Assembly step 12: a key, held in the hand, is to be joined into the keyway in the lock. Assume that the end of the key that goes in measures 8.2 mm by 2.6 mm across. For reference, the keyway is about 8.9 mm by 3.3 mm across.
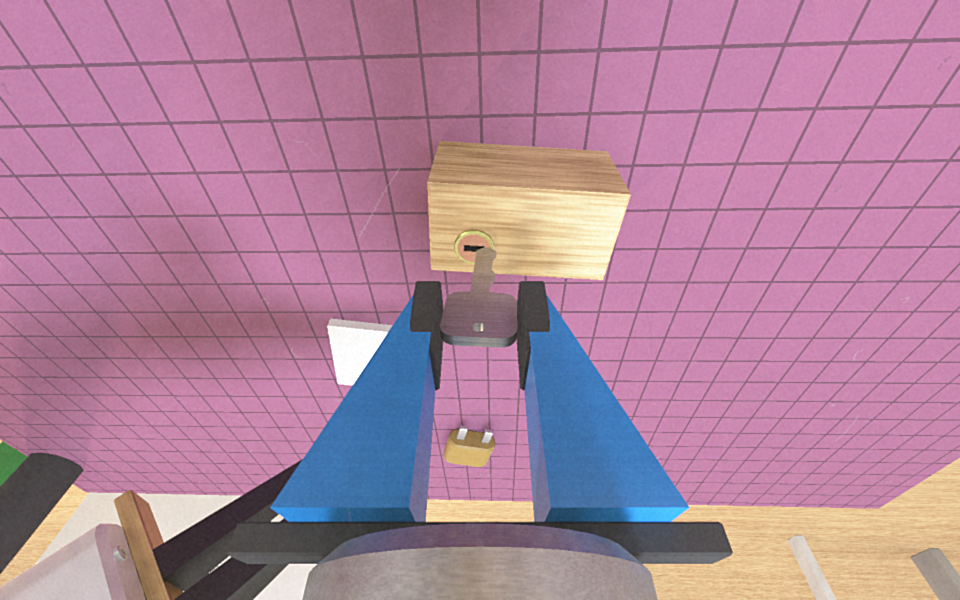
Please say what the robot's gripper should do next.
Tilt the key's back end 2 deg right and 6 deg away from the camera, pivoting on its tip. Turn it 3 deg clockwise, as seen from its back end. Move the key 5 mm left and 6 mm away from the camera. Then guide it straight in.
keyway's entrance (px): (473, 248)
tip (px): (487, 250)
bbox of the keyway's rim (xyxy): [463, 244, 484, 252]
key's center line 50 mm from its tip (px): (478, 330)
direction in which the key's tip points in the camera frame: [0.07, -0.58, 0.81]
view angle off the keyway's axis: 34 deg
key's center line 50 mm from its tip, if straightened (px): (484, 343)
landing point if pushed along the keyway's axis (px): (487, 238)
